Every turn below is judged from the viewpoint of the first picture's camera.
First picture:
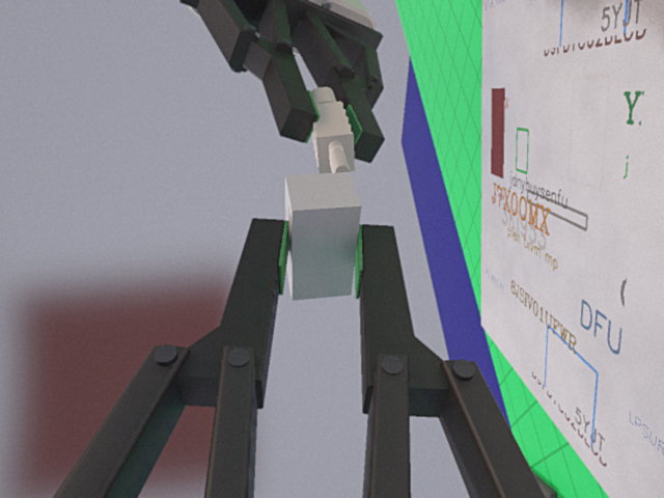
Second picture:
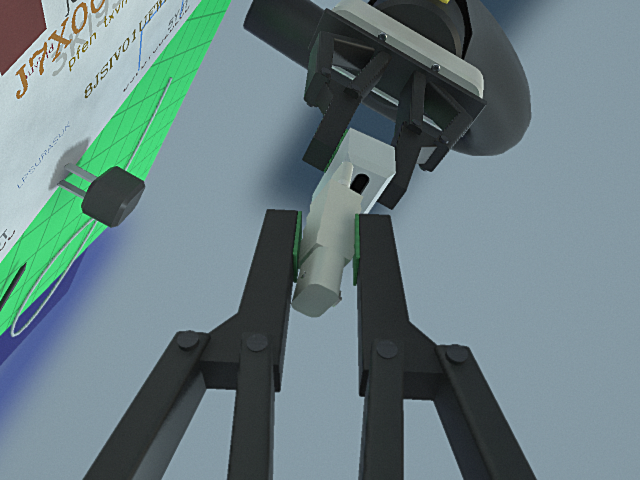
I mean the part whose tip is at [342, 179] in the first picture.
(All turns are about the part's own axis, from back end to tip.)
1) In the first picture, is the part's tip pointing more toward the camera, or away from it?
toward
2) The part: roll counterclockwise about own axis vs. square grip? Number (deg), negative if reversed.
+28
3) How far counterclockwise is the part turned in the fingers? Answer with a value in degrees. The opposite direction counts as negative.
+28
